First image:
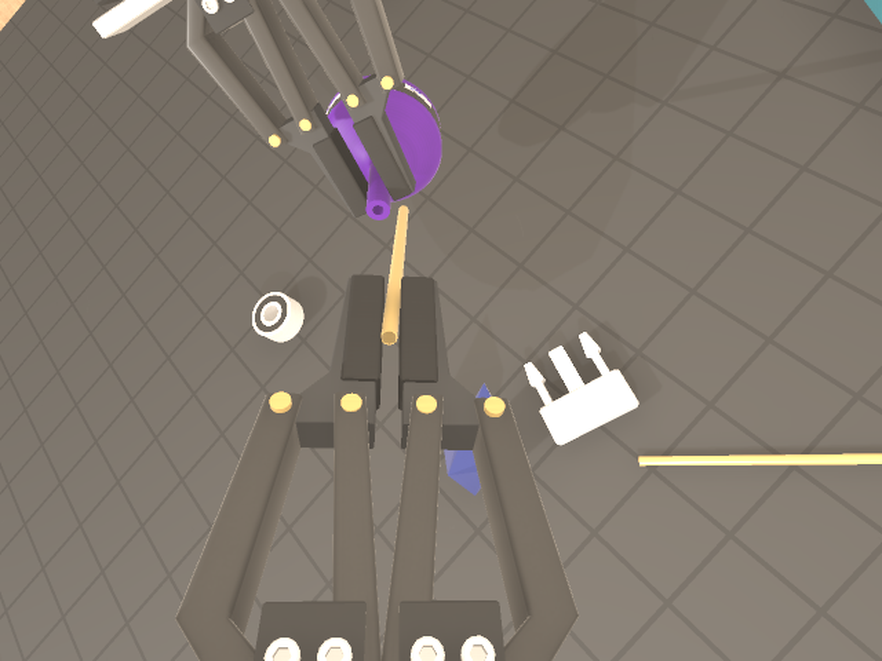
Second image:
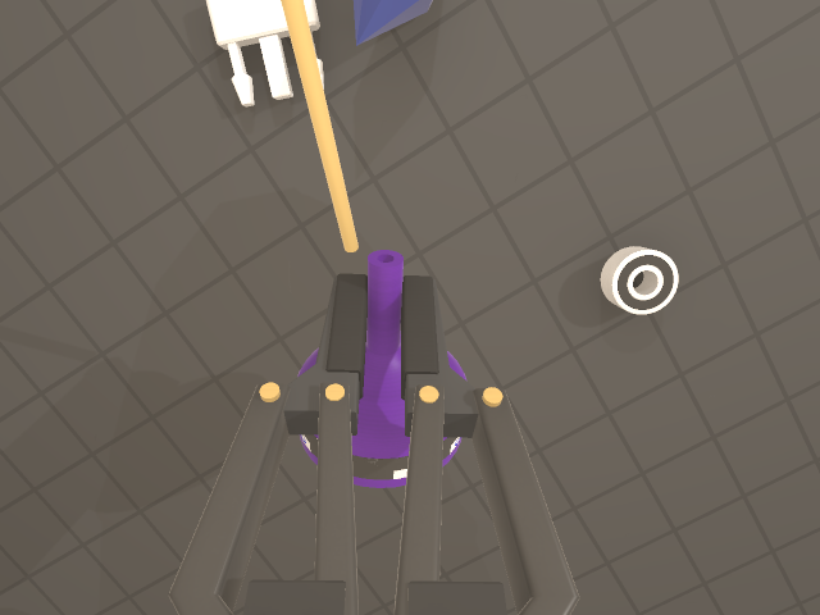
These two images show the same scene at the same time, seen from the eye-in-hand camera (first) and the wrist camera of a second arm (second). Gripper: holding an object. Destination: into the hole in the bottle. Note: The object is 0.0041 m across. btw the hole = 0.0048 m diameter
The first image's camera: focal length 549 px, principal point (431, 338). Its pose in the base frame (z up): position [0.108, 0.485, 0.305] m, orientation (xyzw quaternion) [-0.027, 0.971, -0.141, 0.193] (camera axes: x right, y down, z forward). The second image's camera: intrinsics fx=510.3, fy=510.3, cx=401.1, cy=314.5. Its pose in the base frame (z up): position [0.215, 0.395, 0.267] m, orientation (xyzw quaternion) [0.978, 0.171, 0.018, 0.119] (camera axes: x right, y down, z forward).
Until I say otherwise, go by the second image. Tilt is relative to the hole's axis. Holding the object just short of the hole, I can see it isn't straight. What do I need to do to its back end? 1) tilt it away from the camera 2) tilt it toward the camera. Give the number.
1
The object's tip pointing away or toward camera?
away
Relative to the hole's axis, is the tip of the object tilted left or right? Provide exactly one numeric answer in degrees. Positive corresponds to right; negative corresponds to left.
+8.4
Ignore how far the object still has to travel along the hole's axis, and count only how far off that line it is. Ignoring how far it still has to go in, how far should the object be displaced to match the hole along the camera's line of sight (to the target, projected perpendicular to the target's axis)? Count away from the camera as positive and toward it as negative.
-4.7 mm
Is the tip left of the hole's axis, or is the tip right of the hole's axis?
Left
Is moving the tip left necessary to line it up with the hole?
No
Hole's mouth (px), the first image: (378, 210)
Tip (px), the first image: (403, 210)
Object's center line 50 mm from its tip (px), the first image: (398, 252)
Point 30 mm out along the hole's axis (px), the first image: (375, 257)
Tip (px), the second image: (351, 247)
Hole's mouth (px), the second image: (385, 258)
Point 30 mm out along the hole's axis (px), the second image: (388, 150)
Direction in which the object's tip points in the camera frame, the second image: [0.09, 0.60, 0.80]
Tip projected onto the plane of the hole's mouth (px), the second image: (351, 250)
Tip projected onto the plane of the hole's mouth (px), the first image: (403, 209)
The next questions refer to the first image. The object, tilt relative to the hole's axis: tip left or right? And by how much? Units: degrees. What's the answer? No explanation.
Right, 2.4°
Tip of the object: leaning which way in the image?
Right
